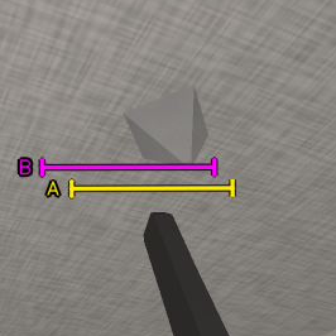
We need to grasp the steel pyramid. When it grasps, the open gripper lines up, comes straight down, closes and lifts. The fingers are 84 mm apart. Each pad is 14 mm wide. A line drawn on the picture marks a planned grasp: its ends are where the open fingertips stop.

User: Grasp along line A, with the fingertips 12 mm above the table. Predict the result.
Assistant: The fingers miss it, and close on air.
